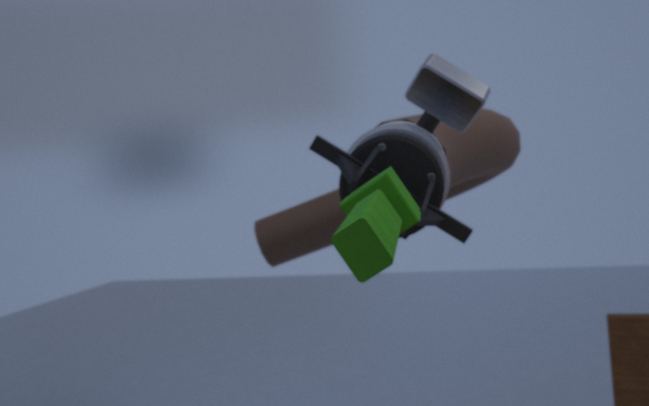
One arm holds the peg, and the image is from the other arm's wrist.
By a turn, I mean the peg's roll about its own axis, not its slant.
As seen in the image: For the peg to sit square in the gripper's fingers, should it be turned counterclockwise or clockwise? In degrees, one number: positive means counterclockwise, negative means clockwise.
24.3
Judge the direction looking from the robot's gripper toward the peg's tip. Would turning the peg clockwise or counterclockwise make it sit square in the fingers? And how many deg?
clockwise, 24.3°
